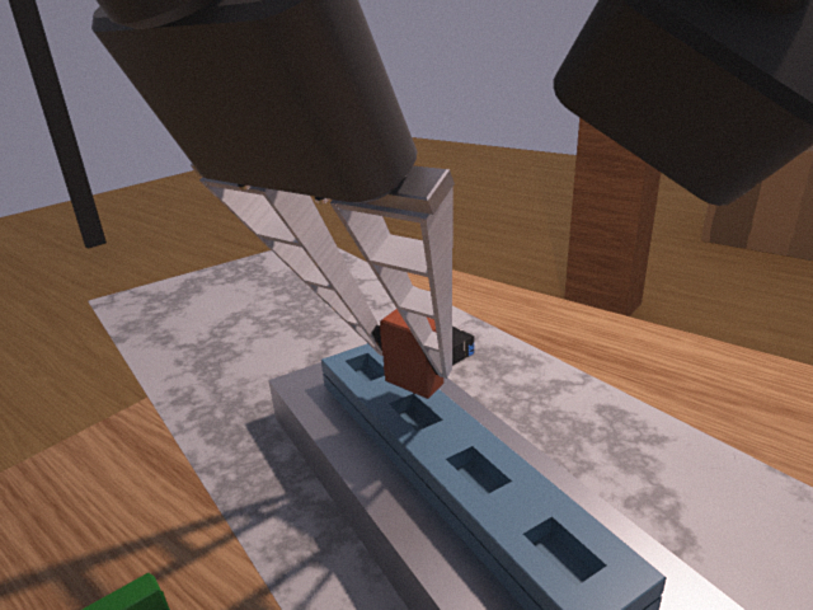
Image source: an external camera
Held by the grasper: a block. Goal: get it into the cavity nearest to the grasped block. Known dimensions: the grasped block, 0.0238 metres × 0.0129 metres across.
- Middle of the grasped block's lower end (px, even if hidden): [414, 383]
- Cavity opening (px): [415, 411]
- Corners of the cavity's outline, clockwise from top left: [388, 403], [413, 393], [443, 420], [417, 431]
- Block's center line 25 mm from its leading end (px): [411, 338]
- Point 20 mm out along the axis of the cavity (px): [413, 374]
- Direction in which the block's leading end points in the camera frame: [0.05, 0.86, 0.51]
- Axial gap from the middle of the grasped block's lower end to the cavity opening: 9.9 mm
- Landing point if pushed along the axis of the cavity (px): [415, 401]
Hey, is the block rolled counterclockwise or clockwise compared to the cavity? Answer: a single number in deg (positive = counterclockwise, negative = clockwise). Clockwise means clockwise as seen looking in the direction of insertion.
22
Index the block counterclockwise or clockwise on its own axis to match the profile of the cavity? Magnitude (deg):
Clockwise, 22 deg
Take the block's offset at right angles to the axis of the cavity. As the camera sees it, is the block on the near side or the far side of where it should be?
the far side
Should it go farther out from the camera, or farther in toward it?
Farther in toward the camera, 7.5 mm.
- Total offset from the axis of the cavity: 7.5 mm
